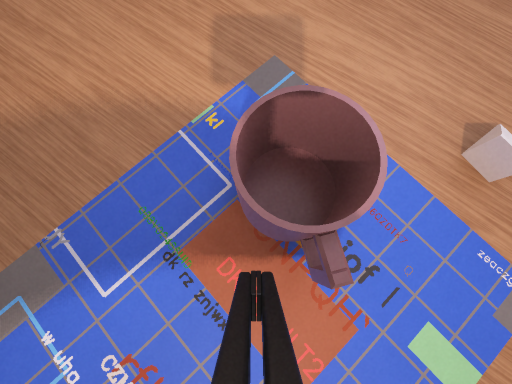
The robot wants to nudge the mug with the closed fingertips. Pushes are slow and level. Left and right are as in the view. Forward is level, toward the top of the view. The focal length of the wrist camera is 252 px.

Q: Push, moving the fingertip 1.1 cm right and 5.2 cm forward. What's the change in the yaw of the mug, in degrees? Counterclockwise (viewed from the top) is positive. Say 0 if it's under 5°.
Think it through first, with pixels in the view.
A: The push goes from (256, 283) to (276, 185).
In the view, it goes mostly up.
The center of mass is at (297, 187). Projected to the push's height, it's at (305, 173).
The push's line passes left of the center of mass.
Pushing up, left of the center of mass, turns it clockwise.
Answer: -14

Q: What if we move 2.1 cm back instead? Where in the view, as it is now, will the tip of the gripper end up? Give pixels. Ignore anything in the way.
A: (256, 328)

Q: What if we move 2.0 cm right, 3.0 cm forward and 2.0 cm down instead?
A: (289, 227)

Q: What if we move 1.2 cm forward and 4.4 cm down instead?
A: (256, 257)

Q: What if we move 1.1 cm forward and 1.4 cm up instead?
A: (256, 260)
